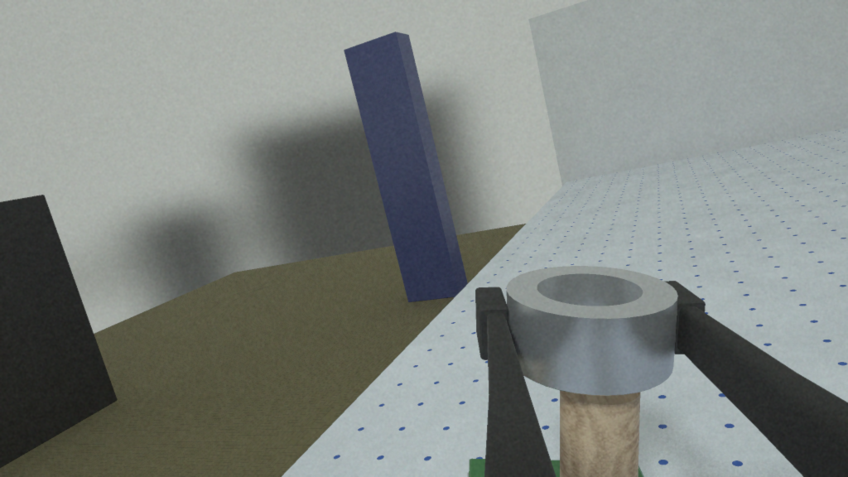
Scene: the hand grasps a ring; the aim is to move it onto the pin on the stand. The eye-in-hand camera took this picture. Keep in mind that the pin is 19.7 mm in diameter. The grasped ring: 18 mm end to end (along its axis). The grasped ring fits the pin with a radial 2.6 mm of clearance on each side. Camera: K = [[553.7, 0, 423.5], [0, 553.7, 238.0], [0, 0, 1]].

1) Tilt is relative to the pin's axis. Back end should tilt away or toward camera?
away
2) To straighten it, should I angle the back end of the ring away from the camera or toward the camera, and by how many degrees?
Away from the camera, 2 degrees
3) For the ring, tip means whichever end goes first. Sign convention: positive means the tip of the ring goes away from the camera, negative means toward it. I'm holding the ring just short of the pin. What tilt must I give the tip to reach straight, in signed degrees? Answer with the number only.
-2
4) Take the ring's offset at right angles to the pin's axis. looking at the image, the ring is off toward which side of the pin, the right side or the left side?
the left side
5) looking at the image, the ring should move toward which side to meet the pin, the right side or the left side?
the right side
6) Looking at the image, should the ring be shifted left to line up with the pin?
No
